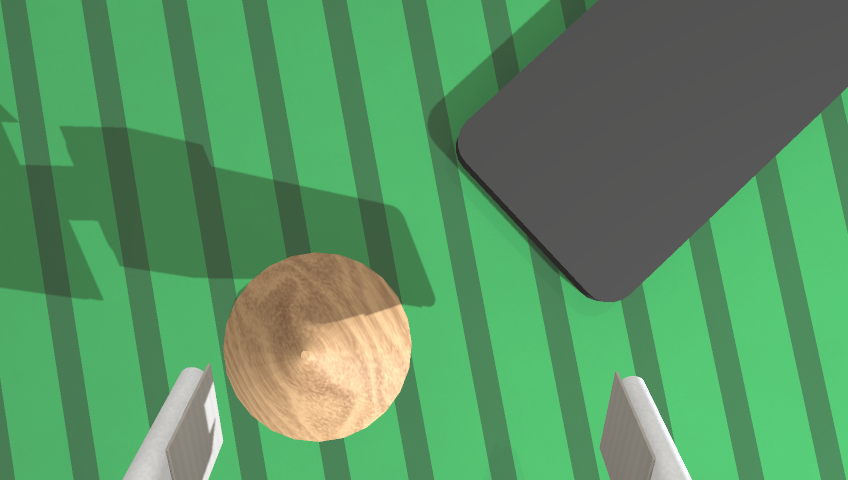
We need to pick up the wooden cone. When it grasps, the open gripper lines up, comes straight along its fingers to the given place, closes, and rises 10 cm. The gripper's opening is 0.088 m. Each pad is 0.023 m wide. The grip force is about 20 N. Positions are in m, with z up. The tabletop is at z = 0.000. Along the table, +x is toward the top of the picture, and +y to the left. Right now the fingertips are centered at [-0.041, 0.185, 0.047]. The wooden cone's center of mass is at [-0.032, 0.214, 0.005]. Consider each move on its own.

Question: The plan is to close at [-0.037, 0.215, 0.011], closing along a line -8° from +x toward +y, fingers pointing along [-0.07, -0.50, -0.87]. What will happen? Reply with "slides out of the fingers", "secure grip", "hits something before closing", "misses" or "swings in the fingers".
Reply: slides out of the fingers

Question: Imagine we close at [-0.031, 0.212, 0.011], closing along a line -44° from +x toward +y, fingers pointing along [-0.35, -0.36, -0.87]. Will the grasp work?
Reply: No
